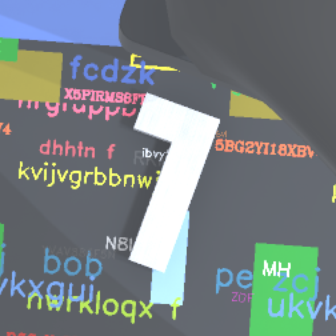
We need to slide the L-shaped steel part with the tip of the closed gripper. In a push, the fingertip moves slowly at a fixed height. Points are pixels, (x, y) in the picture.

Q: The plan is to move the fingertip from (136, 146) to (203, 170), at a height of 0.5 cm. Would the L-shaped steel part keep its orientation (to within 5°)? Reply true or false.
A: false
